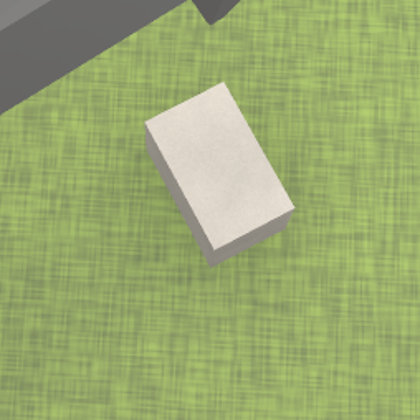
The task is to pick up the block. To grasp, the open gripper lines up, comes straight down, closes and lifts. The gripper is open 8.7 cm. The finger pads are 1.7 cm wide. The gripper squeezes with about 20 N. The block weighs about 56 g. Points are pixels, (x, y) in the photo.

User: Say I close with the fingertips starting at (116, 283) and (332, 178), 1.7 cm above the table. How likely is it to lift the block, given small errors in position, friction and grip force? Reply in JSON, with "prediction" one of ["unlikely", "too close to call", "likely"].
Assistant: {"prediction": "likely"}
